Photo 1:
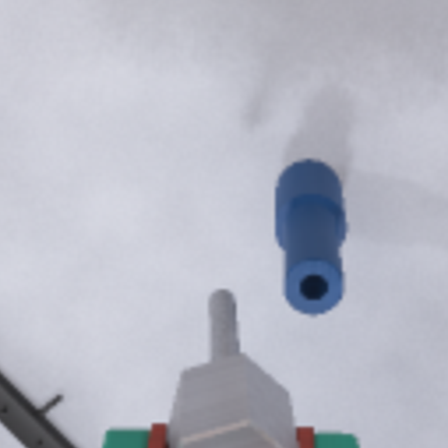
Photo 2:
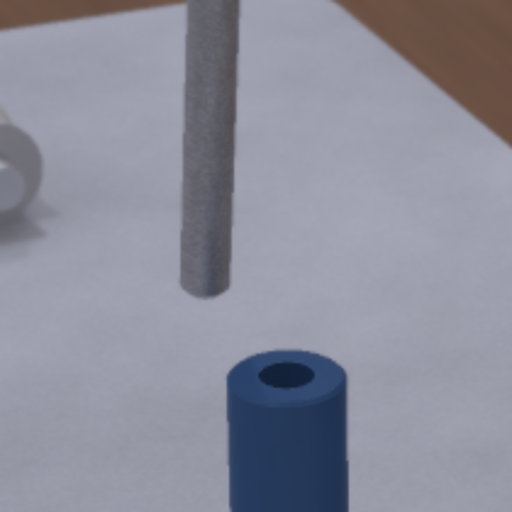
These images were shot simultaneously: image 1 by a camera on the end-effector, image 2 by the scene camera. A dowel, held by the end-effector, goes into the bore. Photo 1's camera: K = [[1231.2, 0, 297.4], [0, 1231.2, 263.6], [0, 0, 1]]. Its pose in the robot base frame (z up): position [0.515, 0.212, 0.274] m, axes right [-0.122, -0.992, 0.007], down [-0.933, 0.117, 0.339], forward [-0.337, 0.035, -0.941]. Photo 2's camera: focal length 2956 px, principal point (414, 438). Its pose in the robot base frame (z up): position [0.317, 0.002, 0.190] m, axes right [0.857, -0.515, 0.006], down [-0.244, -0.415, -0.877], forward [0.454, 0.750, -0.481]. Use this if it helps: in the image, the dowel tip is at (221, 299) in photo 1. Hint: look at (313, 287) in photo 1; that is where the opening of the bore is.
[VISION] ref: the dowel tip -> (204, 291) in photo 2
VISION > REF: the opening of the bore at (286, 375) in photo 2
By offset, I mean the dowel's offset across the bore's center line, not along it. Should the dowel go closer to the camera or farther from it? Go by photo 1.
Closer
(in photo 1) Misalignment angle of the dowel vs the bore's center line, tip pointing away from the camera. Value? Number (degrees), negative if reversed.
2
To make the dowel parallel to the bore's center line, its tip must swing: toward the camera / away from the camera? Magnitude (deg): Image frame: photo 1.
Toward, 2°
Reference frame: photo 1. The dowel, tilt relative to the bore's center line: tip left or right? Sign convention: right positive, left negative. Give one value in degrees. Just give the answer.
-4
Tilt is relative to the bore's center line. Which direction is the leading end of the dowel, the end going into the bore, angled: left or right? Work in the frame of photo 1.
left
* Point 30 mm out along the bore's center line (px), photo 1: (317, 353)
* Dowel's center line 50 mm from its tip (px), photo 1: (228, 415)
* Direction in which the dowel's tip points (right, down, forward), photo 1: [-0.08, -0.31, 0.95]
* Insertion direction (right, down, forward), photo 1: [-0.01, -0.34, 0.94]
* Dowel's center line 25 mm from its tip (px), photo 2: (211, 56)
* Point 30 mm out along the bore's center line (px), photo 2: (281, 75)
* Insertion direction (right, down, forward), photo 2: [-0.01, 0.88, 0.48]
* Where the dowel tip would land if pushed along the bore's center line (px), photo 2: (205, 305)
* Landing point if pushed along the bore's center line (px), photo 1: (222, 296)
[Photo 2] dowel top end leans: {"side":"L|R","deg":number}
{"side":"R","deg":3}
